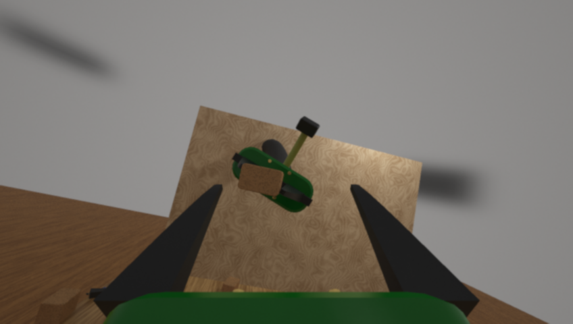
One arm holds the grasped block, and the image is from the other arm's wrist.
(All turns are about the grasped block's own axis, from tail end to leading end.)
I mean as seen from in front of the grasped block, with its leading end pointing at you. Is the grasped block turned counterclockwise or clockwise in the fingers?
counterclockwise
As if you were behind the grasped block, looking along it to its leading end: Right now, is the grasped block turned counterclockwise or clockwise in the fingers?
clockwise
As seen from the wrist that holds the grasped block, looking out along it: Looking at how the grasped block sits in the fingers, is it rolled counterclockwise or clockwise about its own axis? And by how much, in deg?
19° clockwise
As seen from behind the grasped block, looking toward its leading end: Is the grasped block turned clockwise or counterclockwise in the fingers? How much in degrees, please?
19° clockwise
